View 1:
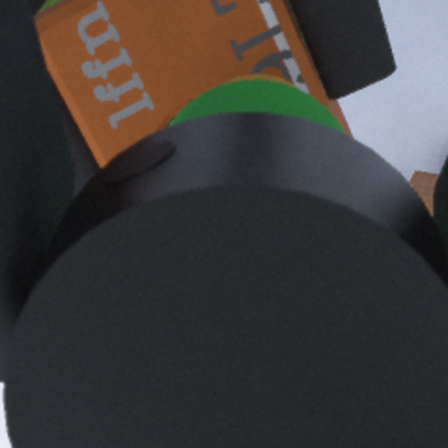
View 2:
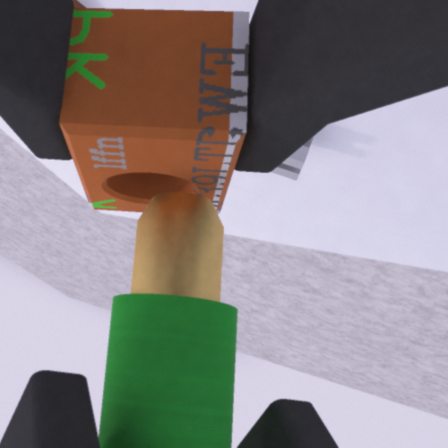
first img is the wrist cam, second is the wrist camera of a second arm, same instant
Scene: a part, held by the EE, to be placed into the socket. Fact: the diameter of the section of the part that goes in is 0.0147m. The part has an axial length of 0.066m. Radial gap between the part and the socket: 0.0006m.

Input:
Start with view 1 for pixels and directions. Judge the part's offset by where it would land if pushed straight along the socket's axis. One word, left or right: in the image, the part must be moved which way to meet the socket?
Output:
left

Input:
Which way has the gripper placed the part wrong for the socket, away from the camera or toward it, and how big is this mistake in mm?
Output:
Toward the camera, 5.3 mm.
